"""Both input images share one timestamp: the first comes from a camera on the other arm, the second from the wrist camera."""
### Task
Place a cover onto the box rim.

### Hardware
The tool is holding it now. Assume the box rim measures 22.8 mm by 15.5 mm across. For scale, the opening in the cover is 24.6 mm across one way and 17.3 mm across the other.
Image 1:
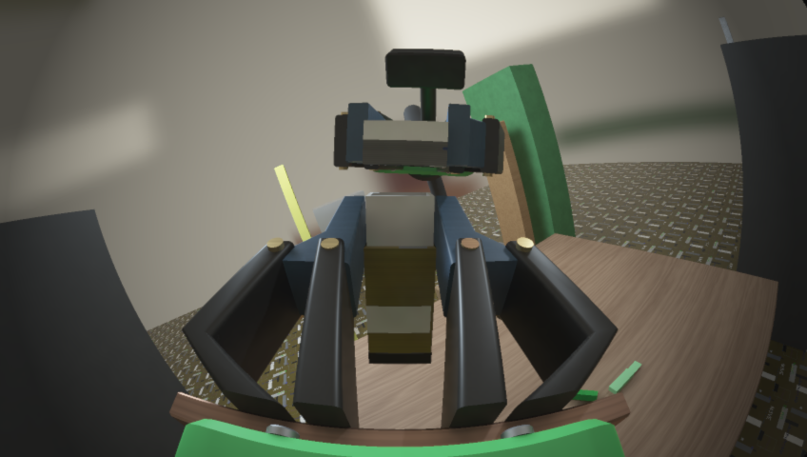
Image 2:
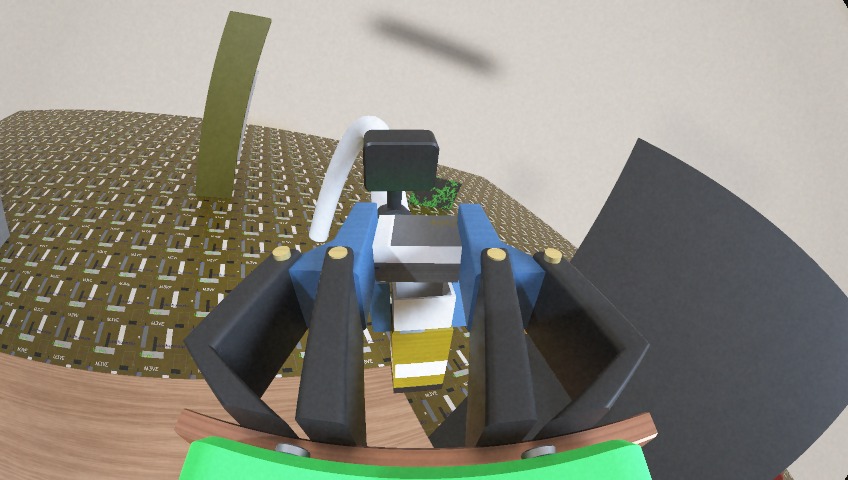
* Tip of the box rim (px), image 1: [400, 194]
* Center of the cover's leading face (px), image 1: [407, 166]
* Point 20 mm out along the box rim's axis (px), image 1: [400, 138]
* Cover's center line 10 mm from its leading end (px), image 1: [408, 138]
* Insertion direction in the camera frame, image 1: [0.00, 0.98, 0.21]
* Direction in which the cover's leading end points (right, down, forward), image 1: [-0.04, 0.98, 0.21]
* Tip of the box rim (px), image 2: [422, 284]
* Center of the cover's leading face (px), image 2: [417, 264]
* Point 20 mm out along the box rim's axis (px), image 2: [425, 240]
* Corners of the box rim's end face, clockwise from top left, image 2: [391, 273], [447, 270], [456, 296], [393, 300]
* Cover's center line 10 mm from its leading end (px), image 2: [417, 241]
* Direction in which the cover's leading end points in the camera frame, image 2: [-0.01, 0.84, 0.54]
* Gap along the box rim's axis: 10.0 mm
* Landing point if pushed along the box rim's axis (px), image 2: [416, 285]
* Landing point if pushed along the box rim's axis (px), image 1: [407, 193]

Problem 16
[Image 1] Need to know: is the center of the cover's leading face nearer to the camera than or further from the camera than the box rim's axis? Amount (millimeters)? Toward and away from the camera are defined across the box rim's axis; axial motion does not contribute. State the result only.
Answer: Further, 0.4 mm

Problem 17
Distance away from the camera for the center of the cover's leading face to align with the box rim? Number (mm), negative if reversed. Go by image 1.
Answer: -0.4

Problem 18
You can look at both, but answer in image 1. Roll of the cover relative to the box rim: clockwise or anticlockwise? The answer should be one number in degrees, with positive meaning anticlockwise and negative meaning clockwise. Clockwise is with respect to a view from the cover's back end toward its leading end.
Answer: -8

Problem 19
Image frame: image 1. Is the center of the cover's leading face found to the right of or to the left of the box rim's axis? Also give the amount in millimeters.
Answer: Right, 2.5 mm

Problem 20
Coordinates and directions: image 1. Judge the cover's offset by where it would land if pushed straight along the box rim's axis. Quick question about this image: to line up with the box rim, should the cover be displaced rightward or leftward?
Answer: It should be displaced leftward.

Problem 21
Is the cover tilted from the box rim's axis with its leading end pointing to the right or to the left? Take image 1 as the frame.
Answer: Left
